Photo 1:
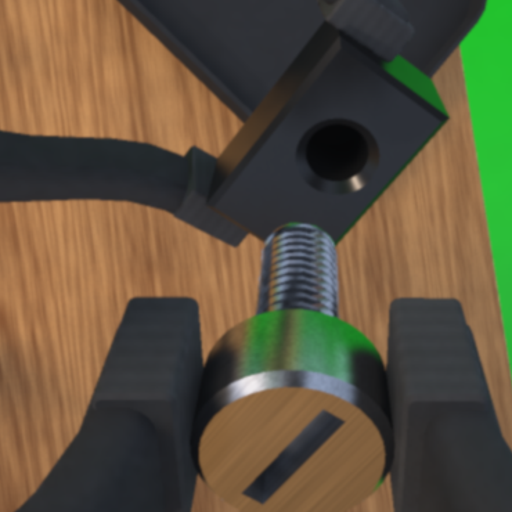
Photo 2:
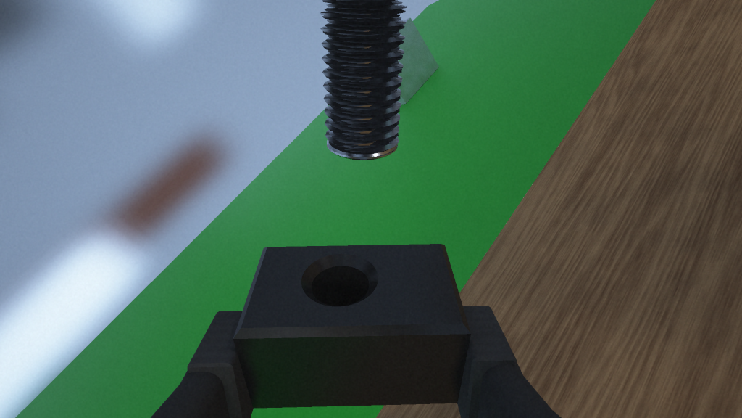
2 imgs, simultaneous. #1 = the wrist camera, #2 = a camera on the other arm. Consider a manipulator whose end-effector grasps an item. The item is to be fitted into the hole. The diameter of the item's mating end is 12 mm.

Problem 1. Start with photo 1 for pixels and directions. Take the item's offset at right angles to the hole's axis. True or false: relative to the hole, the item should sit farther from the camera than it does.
False
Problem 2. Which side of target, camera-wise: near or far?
Far.
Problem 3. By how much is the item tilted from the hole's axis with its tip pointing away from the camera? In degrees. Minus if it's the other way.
-1
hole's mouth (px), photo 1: (337, 157)
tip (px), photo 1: (299, 252)
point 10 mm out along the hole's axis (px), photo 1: (339, 179)
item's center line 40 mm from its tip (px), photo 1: (292, 455)
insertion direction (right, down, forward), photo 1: [0.00, -0.40, 0.92]
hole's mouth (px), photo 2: (339, 278)
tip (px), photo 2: (362, 145)
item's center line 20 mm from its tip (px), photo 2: (363, 8)
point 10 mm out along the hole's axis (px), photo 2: (337, 241)
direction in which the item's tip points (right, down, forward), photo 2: [-0.02, 0.84, 0.53]
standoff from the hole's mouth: 33 mm
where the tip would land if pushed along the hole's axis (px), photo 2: (364, 294)
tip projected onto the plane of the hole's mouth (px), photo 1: (300, 163)
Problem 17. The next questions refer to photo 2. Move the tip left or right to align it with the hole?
left
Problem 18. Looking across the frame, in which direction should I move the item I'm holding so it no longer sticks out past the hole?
To the left.
